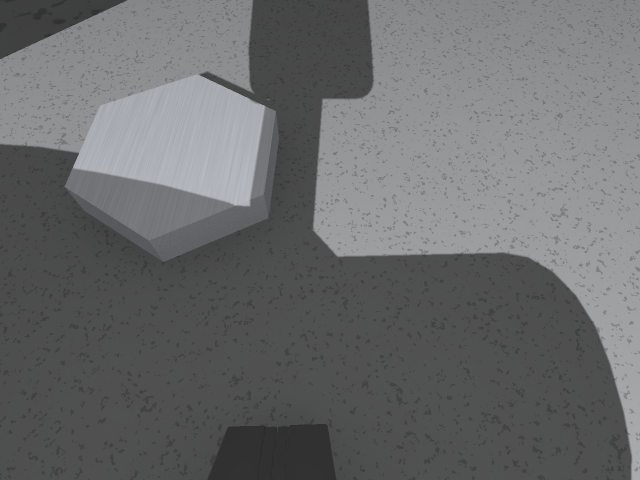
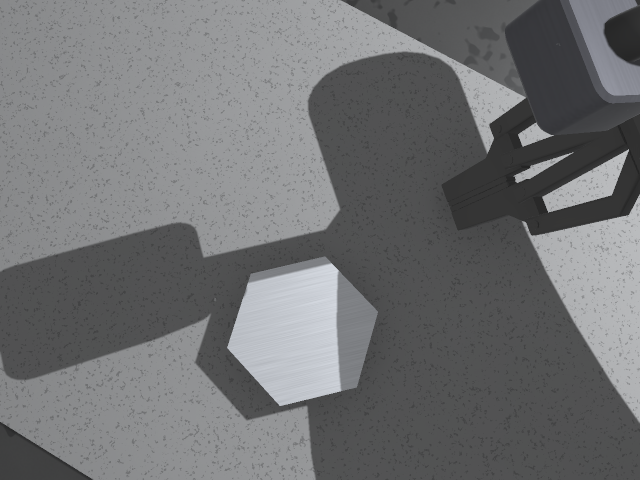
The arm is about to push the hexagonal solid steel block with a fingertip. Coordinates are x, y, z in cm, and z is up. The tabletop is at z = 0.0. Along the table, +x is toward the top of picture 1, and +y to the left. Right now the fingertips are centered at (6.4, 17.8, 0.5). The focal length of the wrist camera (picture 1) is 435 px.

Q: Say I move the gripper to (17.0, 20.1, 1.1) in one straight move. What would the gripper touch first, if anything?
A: The hexagonal solid steel block

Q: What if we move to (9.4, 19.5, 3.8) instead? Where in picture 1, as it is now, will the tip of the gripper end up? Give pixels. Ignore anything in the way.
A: (188, 264)

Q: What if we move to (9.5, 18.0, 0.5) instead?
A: (275, 318)

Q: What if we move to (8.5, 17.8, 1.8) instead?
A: (277, 340)
